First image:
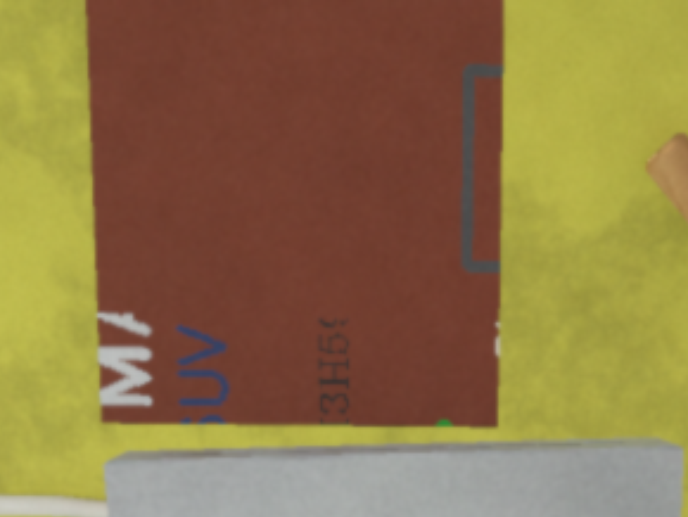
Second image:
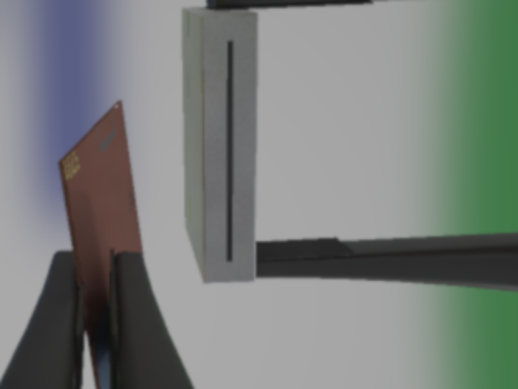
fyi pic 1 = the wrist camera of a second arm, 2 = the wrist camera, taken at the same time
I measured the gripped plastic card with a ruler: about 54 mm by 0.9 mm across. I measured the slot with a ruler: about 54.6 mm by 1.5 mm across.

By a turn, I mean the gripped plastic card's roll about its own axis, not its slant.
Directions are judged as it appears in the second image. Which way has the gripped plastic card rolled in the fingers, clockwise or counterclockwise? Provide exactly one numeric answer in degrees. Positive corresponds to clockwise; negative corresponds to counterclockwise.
-10
